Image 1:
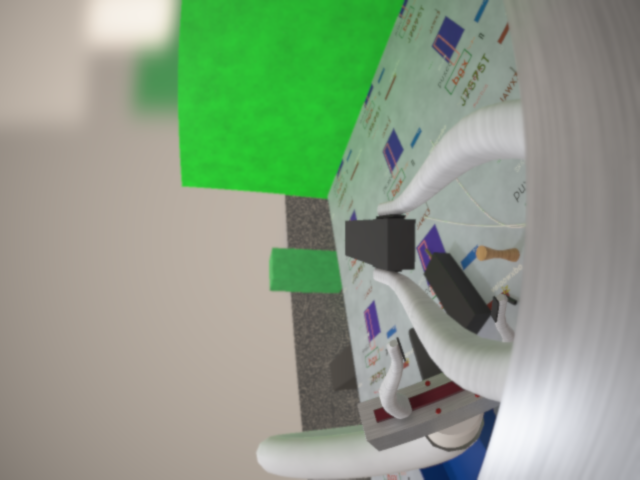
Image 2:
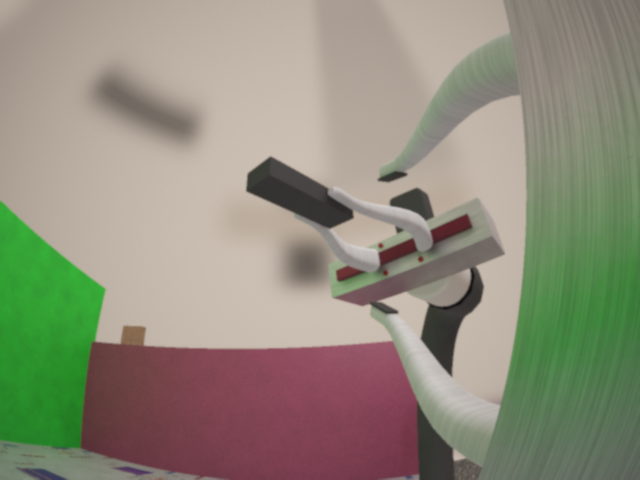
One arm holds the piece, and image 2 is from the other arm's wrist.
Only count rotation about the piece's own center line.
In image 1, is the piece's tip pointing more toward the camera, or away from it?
away
